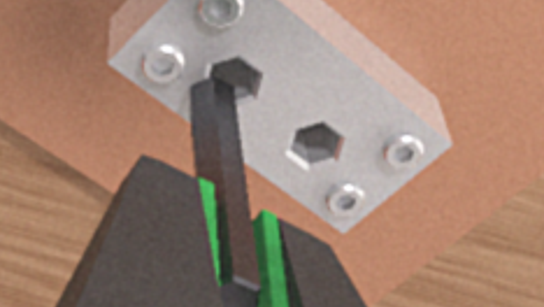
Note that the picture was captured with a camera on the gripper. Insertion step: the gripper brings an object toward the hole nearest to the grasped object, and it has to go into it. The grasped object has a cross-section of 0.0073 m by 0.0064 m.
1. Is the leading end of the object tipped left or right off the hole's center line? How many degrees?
1.5° left
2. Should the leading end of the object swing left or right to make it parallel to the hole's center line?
Right
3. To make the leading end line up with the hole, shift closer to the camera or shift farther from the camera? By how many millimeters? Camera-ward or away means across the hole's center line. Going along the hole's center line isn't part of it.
1.7 mm closer
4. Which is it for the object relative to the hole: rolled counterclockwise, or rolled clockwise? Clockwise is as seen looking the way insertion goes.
Counterclockwise
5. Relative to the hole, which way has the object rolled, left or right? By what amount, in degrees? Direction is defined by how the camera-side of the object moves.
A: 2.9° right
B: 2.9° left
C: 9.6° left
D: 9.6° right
C
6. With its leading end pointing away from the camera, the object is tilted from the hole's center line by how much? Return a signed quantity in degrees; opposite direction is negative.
-1.3
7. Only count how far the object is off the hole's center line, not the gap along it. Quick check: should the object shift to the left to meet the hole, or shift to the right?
It should shift to the right.
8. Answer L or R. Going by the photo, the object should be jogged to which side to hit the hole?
R
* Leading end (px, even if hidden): (211, 95)
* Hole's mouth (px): (232, 82)
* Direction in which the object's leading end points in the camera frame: [-0.10, -0.63, 0.77]
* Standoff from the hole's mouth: 0.3 mm
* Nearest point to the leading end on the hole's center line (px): (232, 83)
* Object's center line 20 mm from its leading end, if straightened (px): (215, 178)
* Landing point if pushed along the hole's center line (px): (211, 94)
